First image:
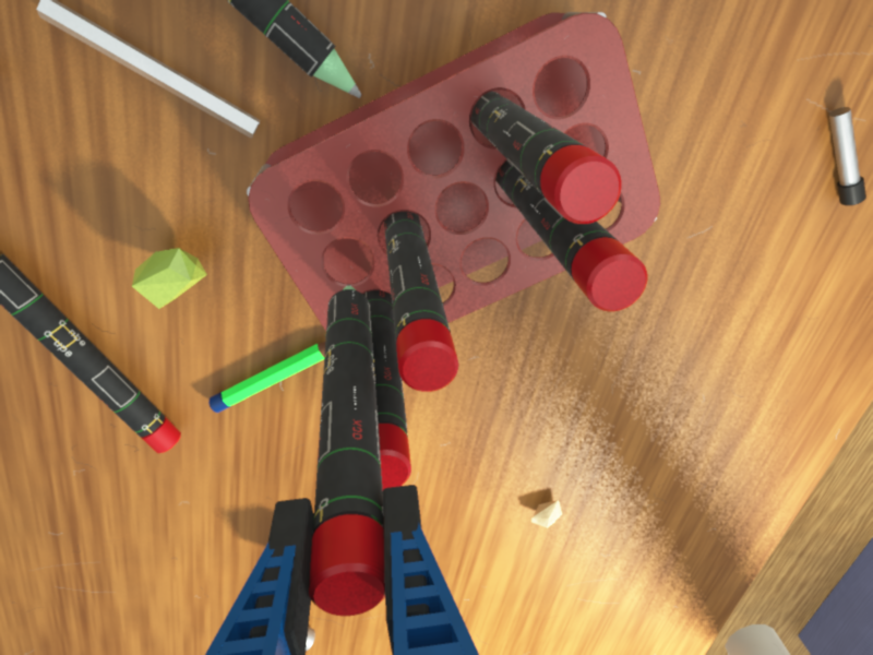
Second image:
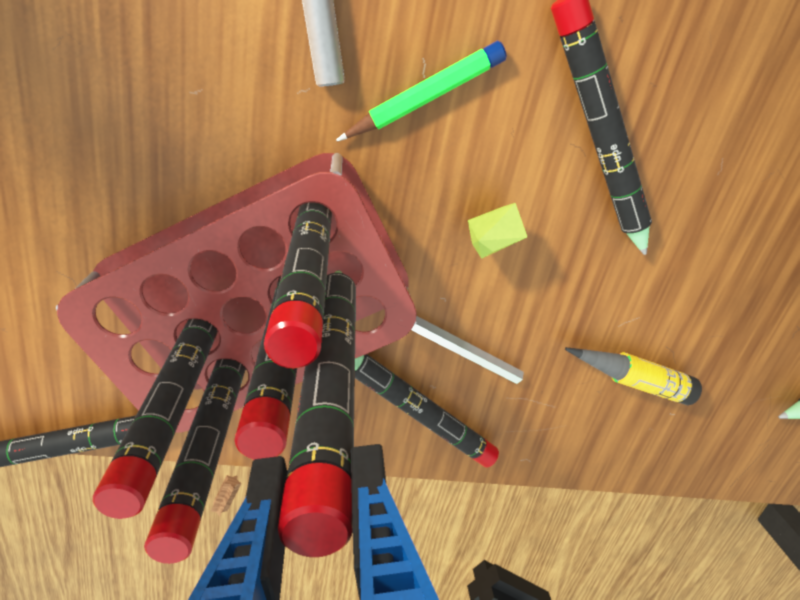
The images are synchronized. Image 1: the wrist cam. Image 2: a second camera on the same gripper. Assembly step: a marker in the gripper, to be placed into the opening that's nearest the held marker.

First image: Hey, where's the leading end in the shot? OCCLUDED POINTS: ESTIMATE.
(348, 286)
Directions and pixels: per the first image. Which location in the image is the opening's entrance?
(348, 262)
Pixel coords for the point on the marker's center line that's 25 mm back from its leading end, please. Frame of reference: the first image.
(349, 316)
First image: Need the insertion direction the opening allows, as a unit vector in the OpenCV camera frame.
[-0.11, -0.48, 0.87]
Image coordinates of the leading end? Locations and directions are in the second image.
(338, 271)
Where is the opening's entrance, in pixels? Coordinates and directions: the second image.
(340, 272)
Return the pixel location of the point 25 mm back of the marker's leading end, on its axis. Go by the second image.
(336, 296)
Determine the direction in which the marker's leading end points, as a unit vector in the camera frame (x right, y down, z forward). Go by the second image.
[-0.07, -0.45, 0.89]
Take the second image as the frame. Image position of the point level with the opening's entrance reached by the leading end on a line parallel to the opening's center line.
(339, 261)
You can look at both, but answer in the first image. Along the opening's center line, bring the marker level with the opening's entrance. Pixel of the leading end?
(349, 274)
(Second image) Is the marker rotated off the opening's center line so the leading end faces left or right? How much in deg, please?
1° right
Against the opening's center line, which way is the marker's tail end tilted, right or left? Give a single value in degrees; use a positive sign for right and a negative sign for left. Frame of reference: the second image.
-1
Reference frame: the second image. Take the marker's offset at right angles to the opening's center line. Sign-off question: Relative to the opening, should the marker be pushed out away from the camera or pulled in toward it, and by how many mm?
Out away from the camera, 5.5 mm
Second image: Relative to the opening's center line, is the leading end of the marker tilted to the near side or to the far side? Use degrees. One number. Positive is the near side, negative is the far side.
-1
